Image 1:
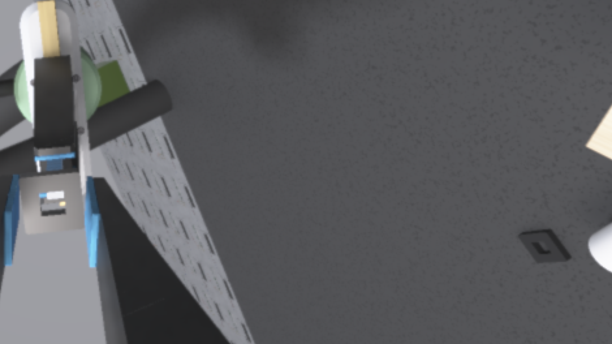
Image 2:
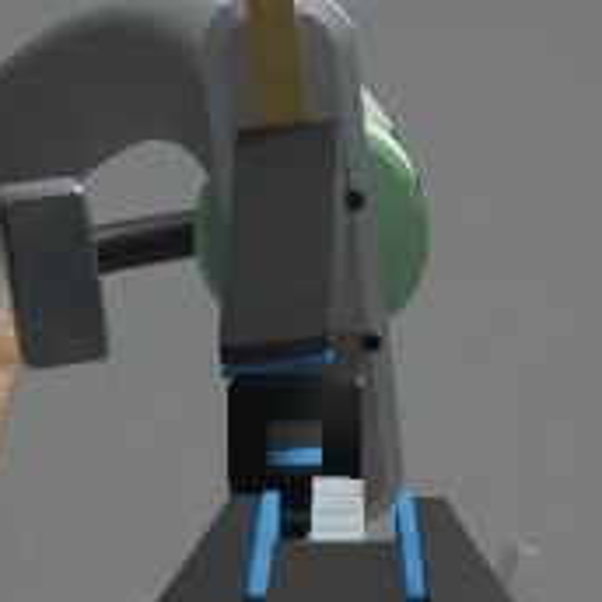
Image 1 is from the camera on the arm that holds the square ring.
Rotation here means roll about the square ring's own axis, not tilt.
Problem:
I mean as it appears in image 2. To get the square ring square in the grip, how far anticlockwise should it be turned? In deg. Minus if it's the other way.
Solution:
7

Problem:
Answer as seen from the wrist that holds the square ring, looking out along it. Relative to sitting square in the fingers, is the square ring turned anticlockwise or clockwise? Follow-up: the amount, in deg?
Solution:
7 degrees anticlockwise

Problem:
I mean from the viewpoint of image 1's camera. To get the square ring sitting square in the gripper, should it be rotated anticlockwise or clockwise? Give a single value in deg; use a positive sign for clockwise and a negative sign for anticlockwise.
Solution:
7
